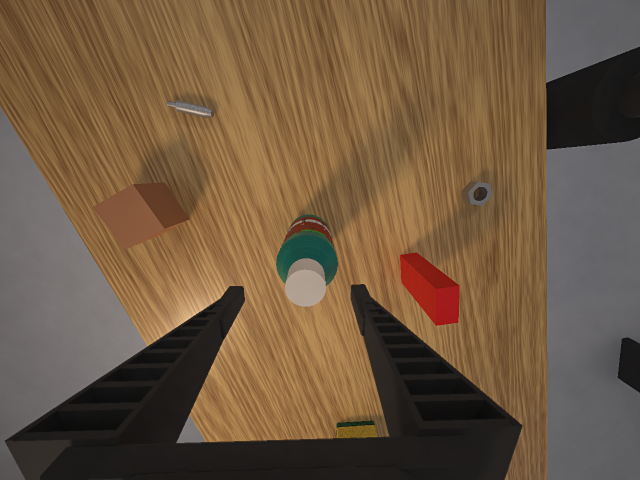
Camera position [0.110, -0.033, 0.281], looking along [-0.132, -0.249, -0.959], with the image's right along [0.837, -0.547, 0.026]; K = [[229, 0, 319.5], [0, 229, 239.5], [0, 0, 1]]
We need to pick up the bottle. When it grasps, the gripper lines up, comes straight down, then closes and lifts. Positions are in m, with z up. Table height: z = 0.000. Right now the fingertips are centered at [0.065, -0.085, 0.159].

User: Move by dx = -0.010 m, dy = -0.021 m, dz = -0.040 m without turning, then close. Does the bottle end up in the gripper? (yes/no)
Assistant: no

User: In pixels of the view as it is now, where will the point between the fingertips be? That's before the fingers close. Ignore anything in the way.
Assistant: [306, 294]

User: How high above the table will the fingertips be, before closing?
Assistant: 0.119 m

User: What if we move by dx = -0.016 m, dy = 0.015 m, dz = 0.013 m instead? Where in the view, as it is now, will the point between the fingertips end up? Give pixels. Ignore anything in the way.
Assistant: [255, 299]

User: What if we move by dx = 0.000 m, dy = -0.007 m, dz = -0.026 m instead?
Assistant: [305, 281]
